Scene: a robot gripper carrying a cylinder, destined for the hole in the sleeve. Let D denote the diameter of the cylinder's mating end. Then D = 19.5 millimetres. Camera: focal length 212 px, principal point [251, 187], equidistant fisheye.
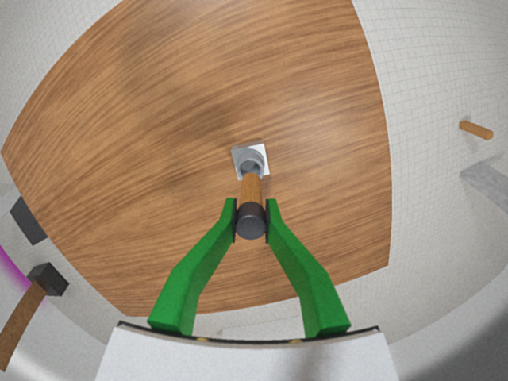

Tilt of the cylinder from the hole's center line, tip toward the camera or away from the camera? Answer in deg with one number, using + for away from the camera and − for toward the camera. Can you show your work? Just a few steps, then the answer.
If it were straight, the cylinder would be seen about 26° from end-on
It's seen about 26° from end-on
Its rear end leans 26 - 26 = 0°
Answer: 0

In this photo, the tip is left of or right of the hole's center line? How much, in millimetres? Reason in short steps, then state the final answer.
Tip at [251, 180], hole at [250, 171]
Gap along the axis ≈ 27.1 mm
Pushed straight in, it lands at [251, 170]
Its miss has a component of 1.2 px right
Scale that way ≈ 0.87 px/mm
Offset = 1.2 / 0.87 = 1.4 mm
Answer: right, 1.4 mm
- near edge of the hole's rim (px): [250, 161]
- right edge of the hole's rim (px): [260, 171]
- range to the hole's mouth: 24.3 cm
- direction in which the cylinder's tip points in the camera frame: [0.01, -0.46, 0.89]
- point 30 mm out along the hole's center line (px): [249, 182]
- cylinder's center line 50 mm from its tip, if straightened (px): [250, 207]
